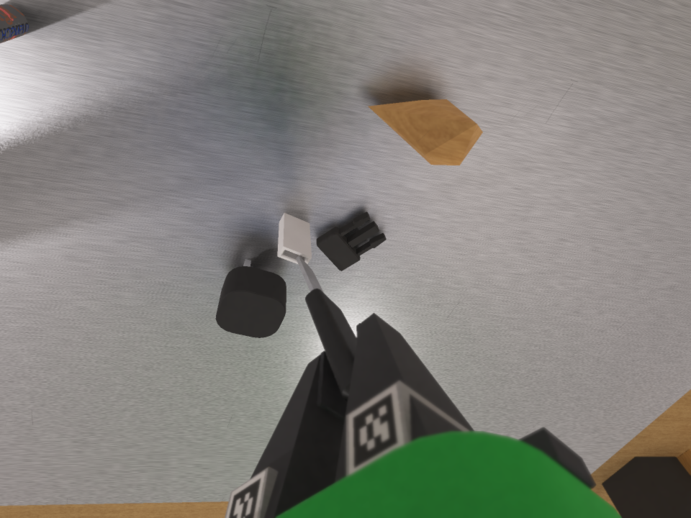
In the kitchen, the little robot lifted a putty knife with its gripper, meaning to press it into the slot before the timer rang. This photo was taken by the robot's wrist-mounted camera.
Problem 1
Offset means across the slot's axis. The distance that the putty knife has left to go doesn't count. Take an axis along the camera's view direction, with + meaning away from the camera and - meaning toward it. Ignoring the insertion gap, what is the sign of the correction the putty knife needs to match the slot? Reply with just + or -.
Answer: -
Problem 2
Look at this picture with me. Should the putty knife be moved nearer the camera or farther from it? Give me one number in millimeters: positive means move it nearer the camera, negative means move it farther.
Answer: +2 mm
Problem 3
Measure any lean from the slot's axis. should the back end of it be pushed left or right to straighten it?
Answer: left
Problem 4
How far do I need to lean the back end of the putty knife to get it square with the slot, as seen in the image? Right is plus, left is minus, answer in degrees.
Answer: -8°
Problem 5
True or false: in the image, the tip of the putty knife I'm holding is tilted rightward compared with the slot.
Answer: False
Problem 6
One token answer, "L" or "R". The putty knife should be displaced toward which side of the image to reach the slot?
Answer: L
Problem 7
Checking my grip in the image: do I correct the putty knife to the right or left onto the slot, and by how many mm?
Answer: Left, 5 mm
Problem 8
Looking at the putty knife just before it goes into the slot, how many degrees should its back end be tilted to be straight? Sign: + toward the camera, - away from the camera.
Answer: -17°
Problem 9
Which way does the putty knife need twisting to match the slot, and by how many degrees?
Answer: Counterclockwise, 24°
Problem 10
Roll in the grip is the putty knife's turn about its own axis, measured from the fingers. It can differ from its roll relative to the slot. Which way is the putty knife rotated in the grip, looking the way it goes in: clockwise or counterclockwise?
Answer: clockwise
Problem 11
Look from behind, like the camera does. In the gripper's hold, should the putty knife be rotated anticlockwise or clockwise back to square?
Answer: It should be rotated anticlockwise by 8 degrees.
